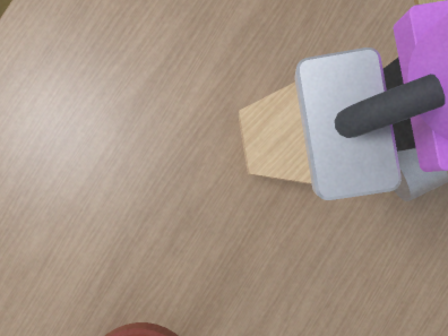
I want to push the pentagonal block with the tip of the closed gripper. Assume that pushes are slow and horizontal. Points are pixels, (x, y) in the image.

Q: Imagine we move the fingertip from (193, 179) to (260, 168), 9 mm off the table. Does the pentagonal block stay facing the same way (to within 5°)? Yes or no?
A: No
